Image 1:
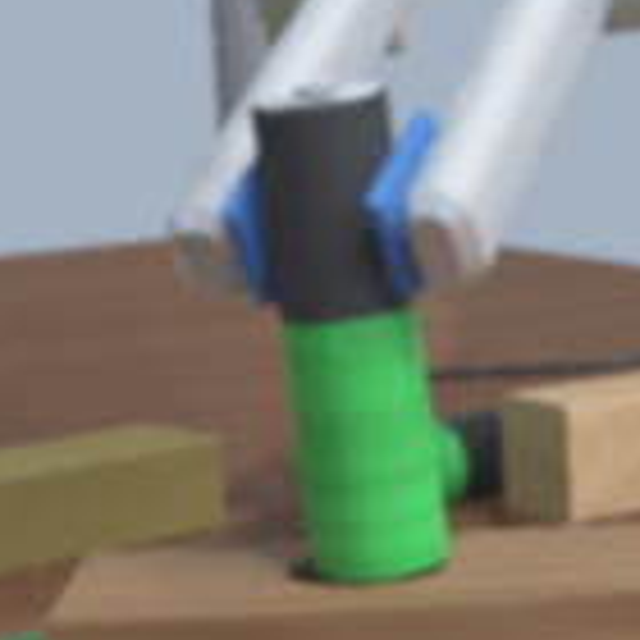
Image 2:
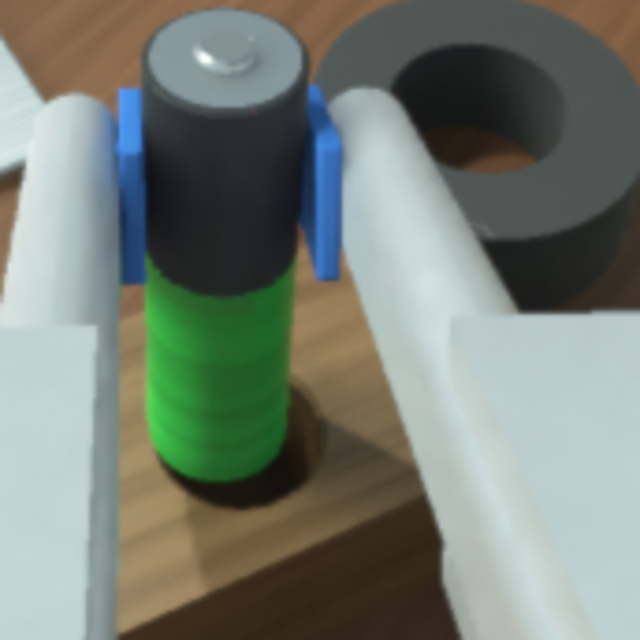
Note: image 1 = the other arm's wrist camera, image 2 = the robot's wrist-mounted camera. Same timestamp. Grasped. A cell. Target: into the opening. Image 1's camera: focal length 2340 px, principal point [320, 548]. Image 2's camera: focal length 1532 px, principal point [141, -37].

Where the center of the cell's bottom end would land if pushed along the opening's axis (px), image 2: [216, 428]
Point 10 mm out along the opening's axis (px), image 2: [239, 378]
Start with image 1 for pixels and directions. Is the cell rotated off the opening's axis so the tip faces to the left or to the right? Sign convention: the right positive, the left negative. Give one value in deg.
4
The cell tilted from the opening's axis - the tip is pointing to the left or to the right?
Right
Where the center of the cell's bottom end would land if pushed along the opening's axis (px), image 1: [382, 568]
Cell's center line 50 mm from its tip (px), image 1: [317, 95]
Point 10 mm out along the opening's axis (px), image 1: [358, 475]
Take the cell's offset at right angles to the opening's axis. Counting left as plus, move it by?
2 mm
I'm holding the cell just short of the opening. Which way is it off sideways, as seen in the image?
Right.
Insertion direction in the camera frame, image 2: [0.05, 0.74, 0.67]
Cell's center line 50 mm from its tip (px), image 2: [225, 56]
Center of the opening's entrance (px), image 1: [364, 566]
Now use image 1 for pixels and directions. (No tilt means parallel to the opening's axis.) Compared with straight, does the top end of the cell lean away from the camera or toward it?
toward
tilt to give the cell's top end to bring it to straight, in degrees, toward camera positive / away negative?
-4°
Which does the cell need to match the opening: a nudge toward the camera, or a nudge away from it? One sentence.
It needs a nudge away from the camera.
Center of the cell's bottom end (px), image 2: [216, 423]
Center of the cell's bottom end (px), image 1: [381, 560]
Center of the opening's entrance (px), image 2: [239, 431]
